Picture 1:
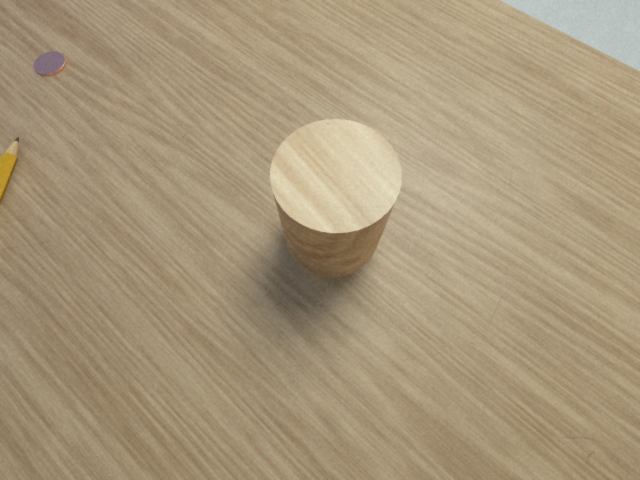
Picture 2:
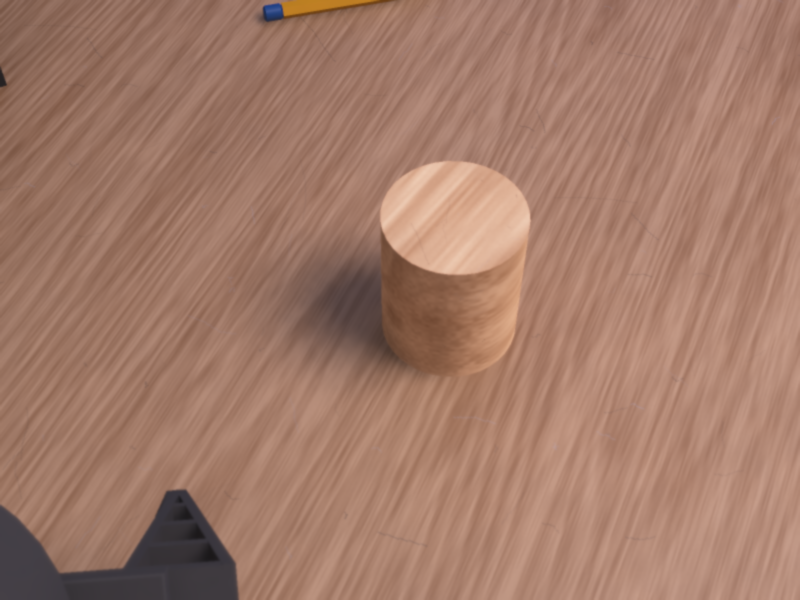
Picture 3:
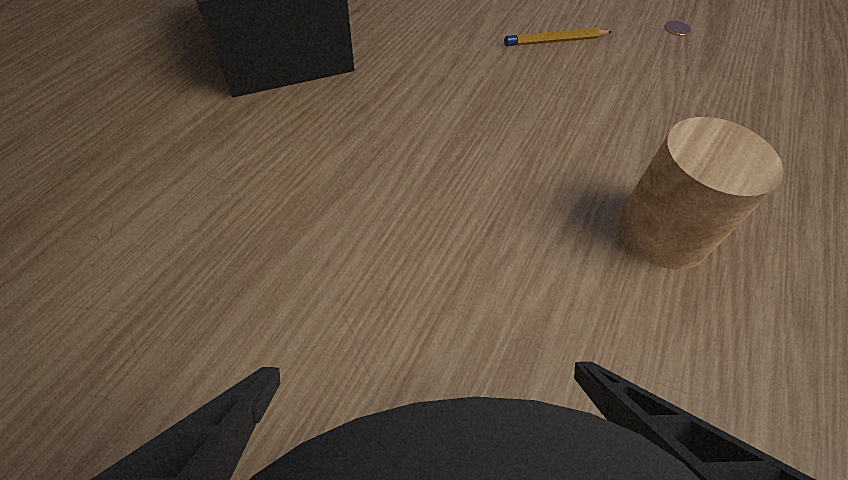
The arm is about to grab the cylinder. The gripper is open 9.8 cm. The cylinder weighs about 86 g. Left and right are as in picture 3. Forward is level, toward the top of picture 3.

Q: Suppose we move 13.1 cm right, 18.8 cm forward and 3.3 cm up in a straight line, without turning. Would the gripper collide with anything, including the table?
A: No.
